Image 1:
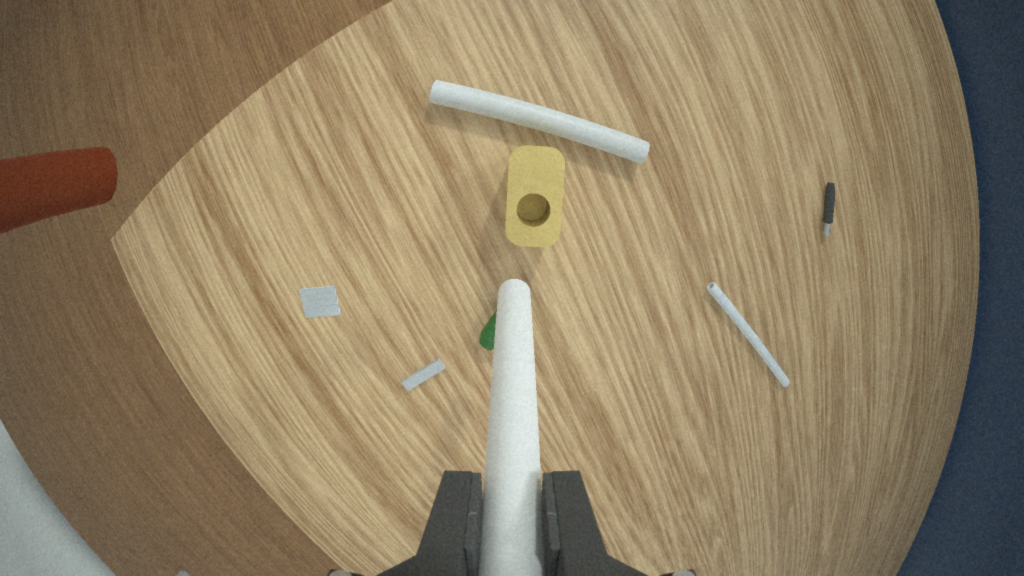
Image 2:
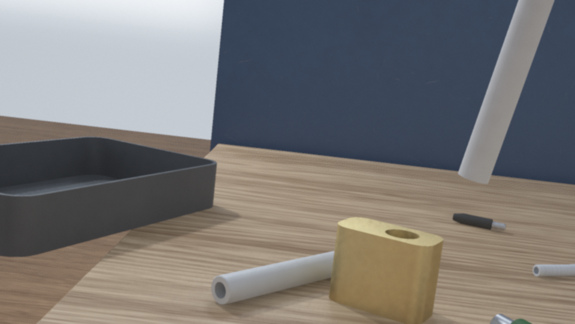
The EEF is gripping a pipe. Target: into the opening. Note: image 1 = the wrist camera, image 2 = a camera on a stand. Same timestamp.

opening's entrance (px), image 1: (533, 210)
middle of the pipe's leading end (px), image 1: (514, 293)
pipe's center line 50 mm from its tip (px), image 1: (513, 361)
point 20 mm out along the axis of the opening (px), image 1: (535, 214)
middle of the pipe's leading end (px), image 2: (473, 177)
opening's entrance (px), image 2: (402, 234)
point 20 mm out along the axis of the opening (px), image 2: (407, 196)
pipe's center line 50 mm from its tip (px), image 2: (509, 76)
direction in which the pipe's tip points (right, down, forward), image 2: [-0.27, 0.93, 0.25]
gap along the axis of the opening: 37.1 mm
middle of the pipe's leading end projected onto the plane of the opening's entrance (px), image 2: (461, 253)
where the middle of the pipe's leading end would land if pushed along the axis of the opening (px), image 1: (514, 271)
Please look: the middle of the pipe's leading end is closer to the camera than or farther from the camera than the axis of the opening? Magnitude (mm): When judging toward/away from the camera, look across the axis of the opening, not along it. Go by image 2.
closer, 18.4 mm
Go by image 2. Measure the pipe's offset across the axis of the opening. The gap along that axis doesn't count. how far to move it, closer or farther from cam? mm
farther, 18.4 mm
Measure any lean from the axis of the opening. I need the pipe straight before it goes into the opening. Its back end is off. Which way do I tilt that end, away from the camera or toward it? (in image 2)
Away from the camera.
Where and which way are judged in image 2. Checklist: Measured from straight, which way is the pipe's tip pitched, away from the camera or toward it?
The tip is pitched 3.2° away from the camera.
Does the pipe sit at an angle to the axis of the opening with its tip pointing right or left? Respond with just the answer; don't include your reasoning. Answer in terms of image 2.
left
